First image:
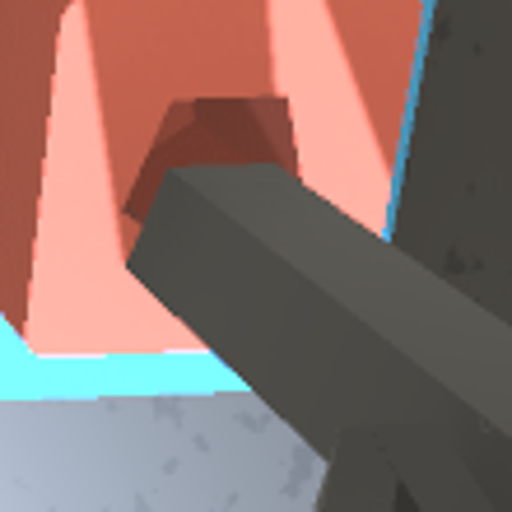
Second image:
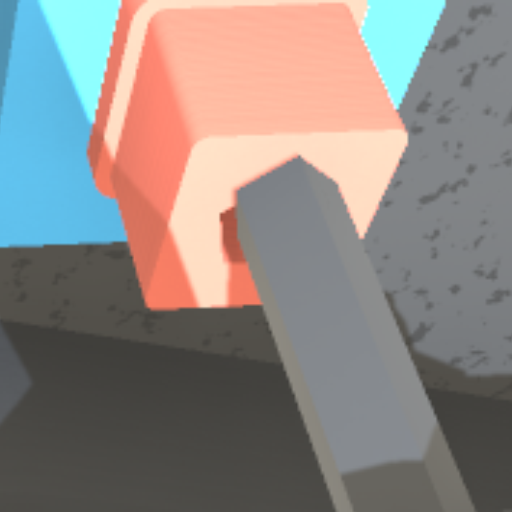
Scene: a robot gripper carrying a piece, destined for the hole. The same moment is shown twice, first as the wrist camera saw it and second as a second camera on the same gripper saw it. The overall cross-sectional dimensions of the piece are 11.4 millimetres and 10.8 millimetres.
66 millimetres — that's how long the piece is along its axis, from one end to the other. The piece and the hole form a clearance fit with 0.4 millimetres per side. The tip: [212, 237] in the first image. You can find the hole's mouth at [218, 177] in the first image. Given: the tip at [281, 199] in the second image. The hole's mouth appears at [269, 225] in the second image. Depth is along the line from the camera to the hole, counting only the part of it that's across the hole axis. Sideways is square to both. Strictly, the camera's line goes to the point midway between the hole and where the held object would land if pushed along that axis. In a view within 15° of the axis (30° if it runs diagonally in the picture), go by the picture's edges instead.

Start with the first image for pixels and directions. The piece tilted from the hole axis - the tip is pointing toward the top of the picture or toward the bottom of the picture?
Down
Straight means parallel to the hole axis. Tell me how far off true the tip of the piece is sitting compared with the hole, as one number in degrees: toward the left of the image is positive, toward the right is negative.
-2°
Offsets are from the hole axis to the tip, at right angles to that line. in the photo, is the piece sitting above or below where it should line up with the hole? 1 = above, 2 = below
2
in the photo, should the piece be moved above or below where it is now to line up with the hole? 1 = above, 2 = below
1
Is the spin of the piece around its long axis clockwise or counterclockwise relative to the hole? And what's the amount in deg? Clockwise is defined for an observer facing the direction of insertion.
1° counterclockwise
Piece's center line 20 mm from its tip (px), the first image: [320, 327]
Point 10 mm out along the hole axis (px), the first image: [274, 222]
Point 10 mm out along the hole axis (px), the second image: [291, 287]
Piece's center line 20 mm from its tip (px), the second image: [333, 335]
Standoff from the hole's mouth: 0 mm
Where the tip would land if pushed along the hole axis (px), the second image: [279, 197]
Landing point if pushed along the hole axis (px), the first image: [209, 235]
